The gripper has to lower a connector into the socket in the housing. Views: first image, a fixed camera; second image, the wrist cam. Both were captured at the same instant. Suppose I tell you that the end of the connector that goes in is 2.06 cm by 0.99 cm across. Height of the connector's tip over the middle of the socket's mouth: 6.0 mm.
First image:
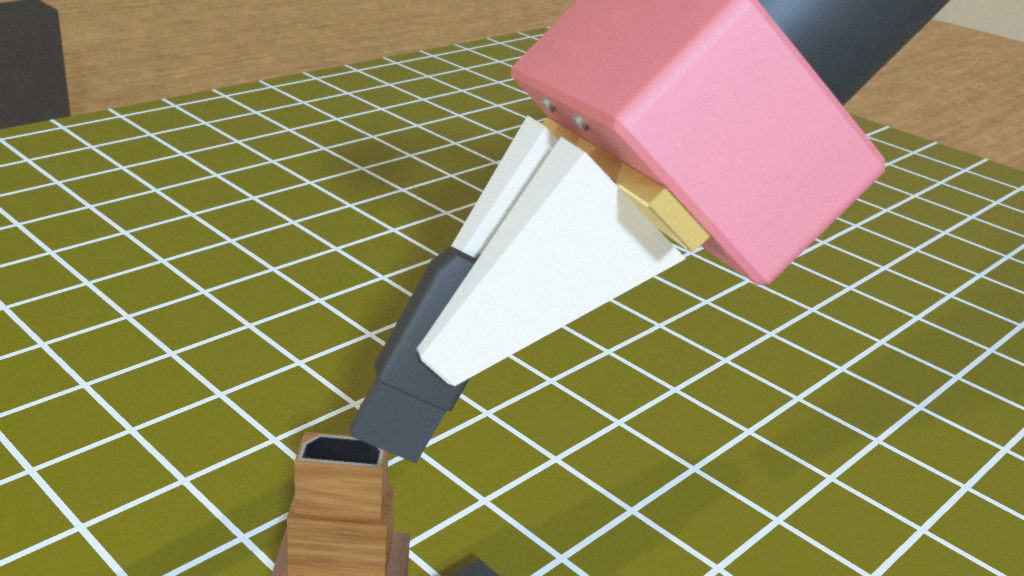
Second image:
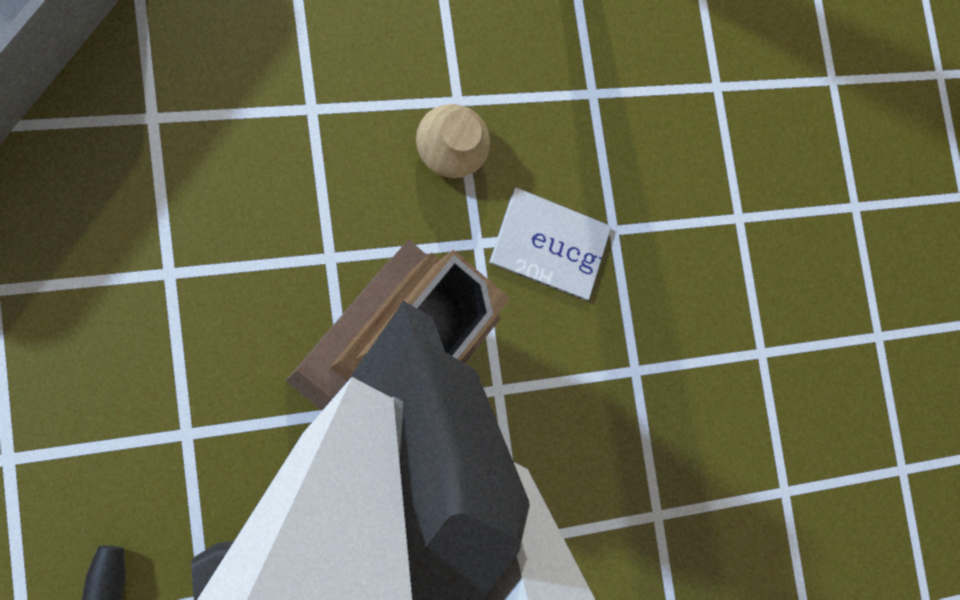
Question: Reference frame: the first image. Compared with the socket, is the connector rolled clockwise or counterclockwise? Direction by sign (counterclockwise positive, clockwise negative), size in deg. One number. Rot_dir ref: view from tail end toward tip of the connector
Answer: 10
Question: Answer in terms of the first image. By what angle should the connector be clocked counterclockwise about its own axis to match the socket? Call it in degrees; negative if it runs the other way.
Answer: -10
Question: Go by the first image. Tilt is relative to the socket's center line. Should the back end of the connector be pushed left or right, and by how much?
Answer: Left, 26°
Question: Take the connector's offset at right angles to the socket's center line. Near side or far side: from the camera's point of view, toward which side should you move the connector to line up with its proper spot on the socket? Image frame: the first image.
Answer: Far side
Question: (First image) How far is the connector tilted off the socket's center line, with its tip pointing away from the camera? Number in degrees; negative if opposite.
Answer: -14
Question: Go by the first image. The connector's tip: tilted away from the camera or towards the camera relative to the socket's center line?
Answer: Towards
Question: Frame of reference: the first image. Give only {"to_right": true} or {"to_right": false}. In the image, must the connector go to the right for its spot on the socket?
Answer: {"to_right": false}
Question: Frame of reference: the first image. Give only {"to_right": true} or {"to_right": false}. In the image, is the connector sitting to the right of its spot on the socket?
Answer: {"to_right": true}
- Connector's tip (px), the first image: (381, 442)
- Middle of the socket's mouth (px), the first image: (342, 450)
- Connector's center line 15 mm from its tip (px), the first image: (407, 397)
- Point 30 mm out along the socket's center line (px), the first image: (343, 361)
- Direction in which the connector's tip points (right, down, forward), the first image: [-0.49, 0.86, 0.16]
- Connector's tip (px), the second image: (393, 361)
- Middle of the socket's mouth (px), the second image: (440, 324)
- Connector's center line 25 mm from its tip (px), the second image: (411, 436)
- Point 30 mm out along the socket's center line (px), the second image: (482, 304)
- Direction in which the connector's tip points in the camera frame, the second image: [-0.19, -0.38, 0.91]
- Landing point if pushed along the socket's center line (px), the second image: (388, 363)
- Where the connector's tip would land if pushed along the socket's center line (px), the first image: (381, 459)
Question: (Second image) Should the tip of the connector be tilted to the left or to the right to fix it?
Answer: The tip should be tilted to the left.
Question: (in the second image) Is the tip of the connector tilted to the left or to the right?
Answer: The tip is tilted to the right.
